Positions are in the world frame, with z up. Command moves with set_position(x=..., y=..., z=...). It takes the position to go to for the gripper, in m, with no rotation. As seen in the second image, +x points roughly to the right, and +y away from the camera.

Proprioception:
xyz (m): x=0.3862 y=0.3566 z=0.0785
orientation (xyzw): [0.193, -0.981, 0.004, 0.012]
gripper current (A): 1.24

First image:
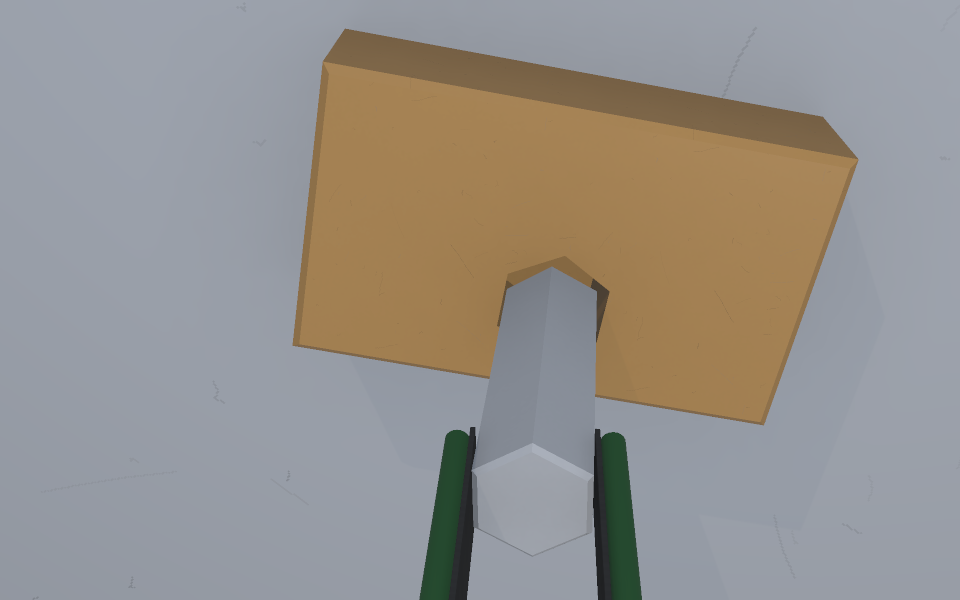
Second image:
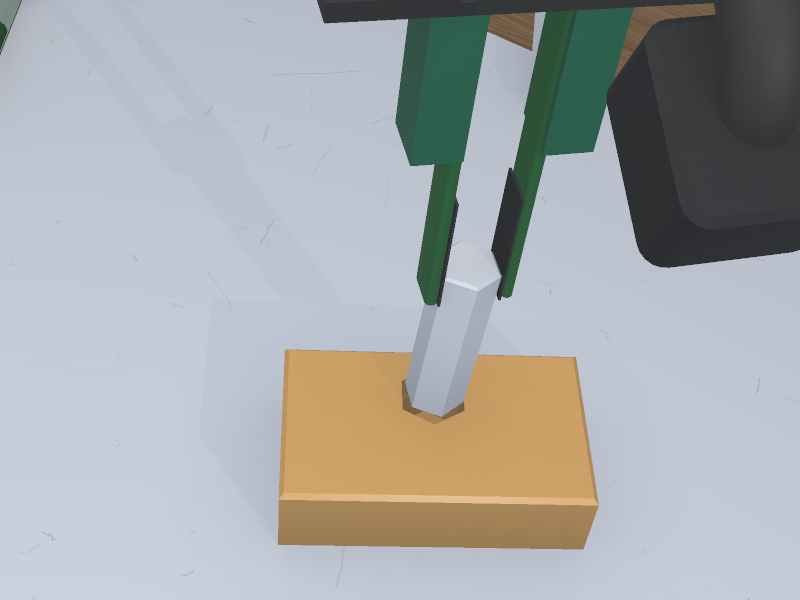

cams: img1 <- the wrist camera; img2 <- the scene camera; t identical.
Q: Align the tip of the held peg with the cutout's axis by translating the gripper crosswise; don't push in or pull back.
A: set_position(x=0.3861, y=0.3563, z=0.0785)

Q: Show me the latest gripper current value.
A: 1.24 A

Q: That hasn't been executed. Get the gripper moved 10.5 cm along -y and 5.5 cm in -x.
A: set_position(x=0.3312, y=0.2516, z=0.0785)
